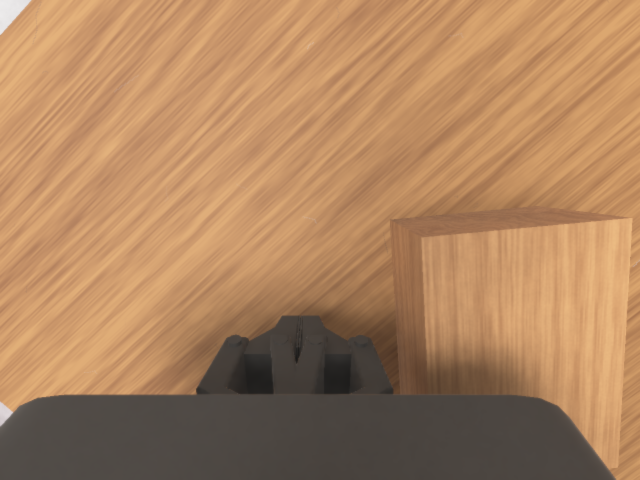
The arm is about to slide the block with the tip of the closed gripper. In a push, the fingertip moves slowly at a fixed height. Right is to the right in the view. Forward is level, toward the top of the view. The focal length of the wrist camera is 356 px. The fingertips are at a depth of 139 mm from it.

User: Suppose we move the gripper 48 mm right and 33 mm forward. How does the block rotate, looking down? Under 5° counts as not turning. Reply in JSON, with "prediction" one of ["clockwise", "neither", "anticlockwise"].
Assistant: {"prediction": "clockwise"}
